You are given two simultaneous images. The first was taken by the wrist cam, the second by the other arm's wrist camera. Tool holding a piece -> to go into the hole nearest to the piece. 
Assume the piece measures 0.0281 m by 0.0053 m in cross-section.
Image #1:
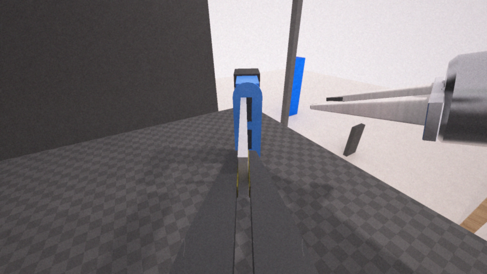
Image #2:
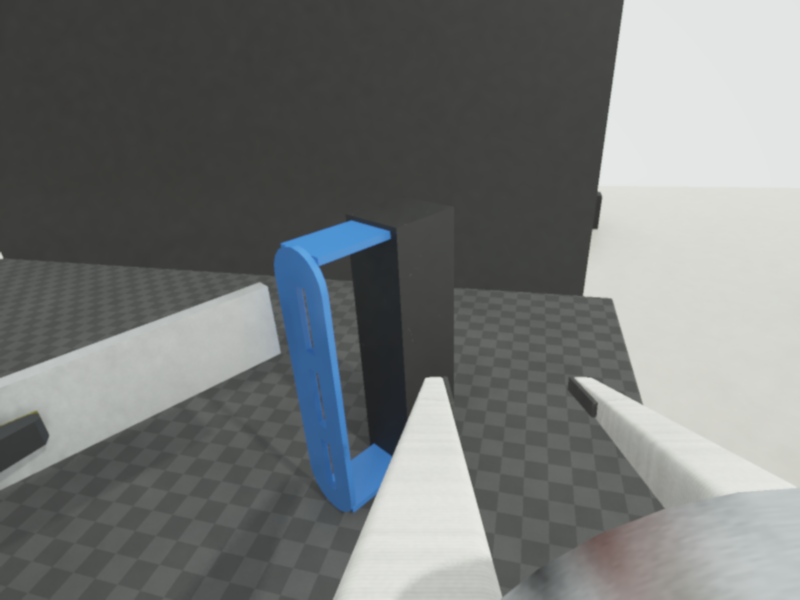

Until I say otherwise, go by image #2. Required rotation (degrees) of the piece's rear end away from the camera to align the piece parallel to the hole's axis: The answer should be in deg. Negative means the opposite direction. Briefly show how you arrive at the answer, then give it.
Leading end at (270, 318)
50 mm back along its center line: (127, 380)
If it were straight, that would be at (127, 380)
The difference has a component of 0.0 px further from the camera
At about 0.48 px/mm, that's 0.0 / 0.48 = 0.0 mm
Its rear end leans asin(0.0 / 50) = 0° that way
Answer: 0

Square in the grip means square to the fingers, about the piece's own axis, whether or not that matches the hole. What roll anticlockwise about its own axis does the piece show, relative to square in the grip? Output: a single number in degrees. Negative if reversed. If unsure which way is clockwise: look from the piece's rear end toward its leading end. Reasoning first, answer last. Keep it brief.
Across its leading end, its midline runs from (263, 284) to (277, 350)
Square in the fingers, that would run from (264, 284) to (276, 350)
So it's rolled about 1° anticlockwise
Answer: 1

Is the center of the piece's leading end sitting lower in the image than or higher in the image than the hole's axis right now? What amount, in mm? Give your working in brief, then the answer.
Leading end at (270, 318), hole at (305, 321)
Gap along the axis ≈ 10.8 mm
Pushed straight in, it lands at (295, 307)
Its miss has a component of 16.4 px toward the top of the picture
Scale that way ≈ 2.62 px/mm
Offset = 16.4 / 2.62 = 6.3 mm
Answer: 6.3 mm higher

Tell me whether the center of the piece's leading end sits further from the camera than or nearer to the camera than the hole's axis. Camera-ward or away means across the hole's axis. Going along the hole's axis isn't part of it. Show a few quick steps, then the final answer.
Image #2: leading end at (270, 318), hole at (305, 321)
Image #1: leading end at (243, 111), hole at (249, 110)
Let g be the gap along the axis, d the offset away from image #2's camera, and s the offset downward in image #2
s ≈ -6.2 mm
In image #2 it looks 10.9 mm out along the axis: 0.9 g + 0.45 d + 0.01 s = 10.9
In image #1 it looks -5.4 mm across the axis (right is positive): -0.89 d + 0.46 s = -5.4
Solving: g = 10.7 mm, d = 2.9 mm
Answer: Further
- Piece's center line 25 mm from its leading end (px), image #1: (243, 122)
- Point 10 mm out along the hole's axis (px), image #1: (249, 114)
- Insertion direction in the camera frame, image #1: [0.00, -0.51, 0.86]
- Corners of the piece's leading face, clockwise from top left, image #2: (260, 282), (267, 286), (281, 353), (273, 348)
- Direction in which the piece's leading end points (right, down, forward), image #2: [0.71, -0.35, 0.61]
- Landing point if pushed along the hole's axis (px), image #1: (243, 107)
